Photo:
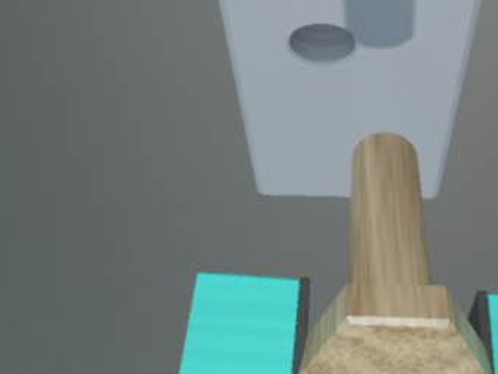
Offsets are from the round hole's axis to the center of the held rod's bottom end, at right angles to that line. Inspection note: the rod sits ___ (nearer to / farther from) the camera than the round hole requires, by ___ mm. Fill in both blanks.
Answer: Farther from, 8.5 mm
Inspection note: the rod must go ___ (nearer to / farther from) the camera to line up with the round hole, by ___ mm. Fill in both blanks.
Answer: Nearer to, 8.5 mm
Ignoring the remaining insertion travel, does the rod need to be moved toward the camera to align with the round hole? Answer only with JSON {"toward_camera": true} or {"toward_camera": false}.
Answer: {"toward_camera": true}
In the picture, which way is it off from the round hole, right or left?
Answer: right
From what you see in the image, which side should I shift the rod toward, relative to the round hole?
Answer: The left
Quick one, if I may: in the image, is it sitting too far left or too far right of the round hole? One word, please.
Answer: right
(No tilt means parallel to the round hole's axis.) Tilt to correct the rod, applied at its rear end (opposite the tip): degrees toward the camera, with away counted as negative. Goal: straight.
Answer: -30°
